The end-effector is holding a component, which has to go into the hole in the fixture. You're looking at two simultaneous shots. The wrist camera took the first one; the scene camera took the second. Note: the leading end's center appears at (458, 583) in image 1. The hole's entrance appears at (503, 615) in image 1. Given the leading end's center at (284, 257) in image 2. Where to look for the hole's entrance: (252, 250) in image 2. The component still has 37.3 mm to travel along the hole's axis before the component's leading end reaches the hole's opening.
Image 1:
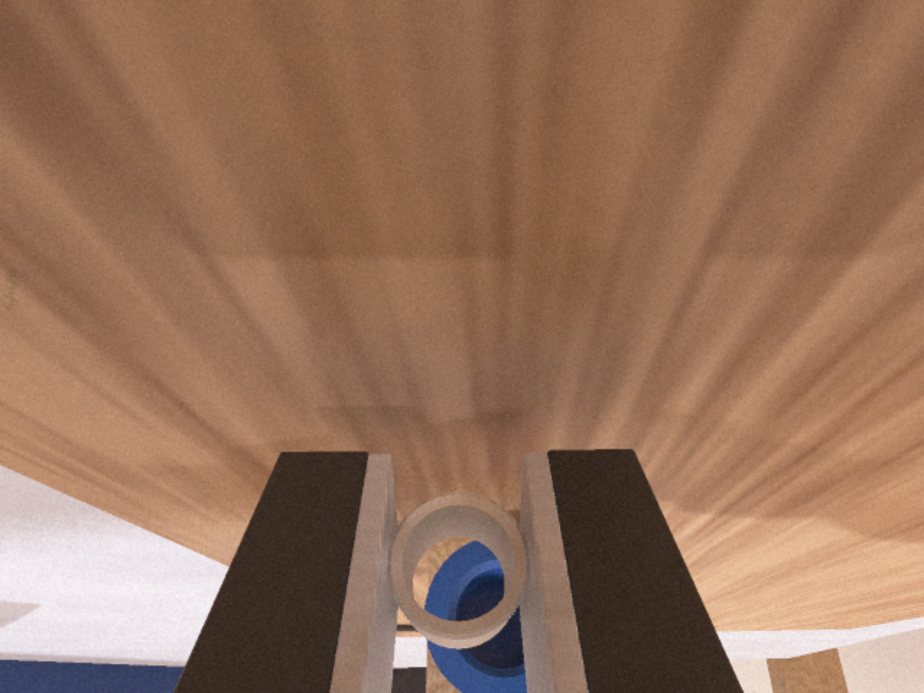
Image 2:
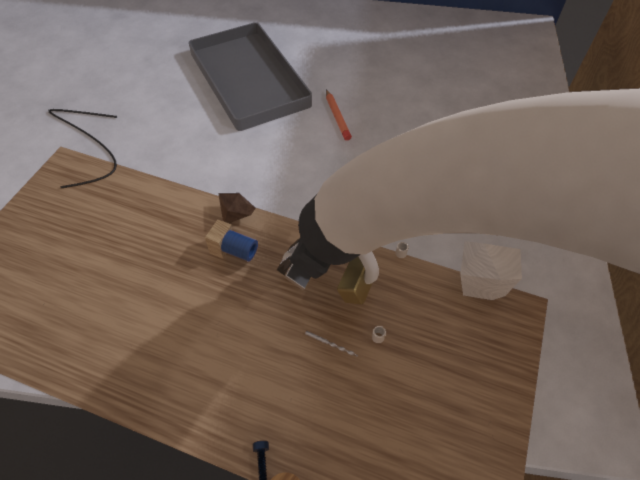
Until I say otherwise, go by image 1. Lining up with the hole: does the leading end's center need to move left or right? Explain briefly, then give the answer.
Leading end at (458, 583), hole at (503, 615)
Gap along the axis ≈ 37.3 mm
Pushed straight in, it lands at (458, 616)
Its miss has a component of 44.1 px left
Scale that way ≈ 6.03 px/mm
Offset = 44.1 / 6.03 = 7.3 mm
So: Right
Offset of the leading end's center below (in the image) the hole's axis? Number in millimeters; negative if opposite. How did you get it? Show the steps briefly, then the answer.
Leading end at (458, 583), hole at (503, 615)
Gap along the axis ≈ 37.3 mm
Pushed straight in, it lands at (458, 616)
Its miss has a component of 1.0 px down in the image
Scale that way ≈ 6.49 px/mm
Offset = 1.0 / 6.49 = 0.2 mm
So: 0.2
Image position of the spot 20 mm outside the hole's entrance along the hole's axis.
(511, 601)
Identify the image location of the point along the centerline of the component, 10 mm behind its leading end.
(458, 569)
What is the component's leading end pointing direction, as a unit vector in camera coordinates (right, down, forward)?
[-0.02, 0.46, 0.89]
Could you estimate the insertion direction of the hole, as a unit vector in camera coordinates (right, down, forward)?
[-0.02, 0.46, 0.89]
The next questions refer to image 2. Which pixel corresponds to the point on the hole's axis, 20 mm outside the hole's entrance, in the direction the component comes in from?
(268, 256)
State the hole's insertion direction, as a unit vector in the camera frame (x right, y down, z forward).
[-0.91, -0.34, 0.22]
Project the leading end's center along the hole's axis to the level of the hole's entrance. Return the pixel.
(255, 246)
